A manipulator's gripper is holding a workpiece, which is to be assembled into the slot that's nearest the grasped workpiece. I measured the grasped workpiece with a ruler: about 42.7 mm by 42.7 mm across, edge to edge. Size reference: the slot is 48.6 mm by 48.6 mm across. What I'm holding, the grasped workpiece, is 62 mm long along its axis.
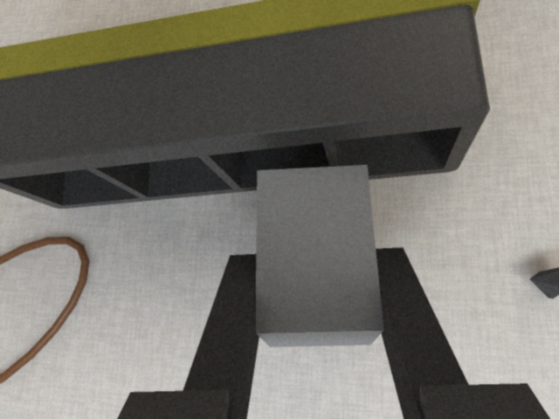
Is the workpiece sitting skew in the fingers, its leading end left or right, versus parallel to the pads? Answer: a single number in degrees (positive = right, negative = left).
0
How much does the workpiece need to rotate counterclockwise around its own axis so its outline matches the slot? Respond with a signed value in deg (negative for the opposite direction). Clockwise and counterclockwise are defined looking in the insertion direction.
7
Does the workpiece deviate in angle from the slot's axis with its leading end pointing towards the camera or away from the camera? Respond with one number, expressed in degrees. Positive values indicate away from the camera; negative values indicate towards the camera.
9
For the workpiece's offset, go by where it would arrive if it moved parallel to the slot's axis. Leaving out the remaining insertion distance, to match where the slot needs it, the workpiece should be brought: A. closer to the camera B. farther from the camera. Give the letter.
B
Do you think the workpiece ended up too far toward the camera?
Yes
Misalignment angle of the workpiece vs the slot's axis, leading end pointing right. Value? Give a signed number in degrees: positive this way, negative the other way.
1
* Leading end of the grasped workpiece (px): [312, 191]
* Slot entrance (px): [276, 168]
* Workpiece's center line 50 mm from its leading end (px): [318, 307]
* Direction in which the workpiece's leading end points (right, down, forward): [-0.01, -0.92, 0.39]
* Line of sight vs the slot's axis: 70 degrees
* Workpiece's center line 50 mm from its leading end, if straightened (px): [319, 309]
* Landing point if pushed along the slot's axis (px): [311, 159]
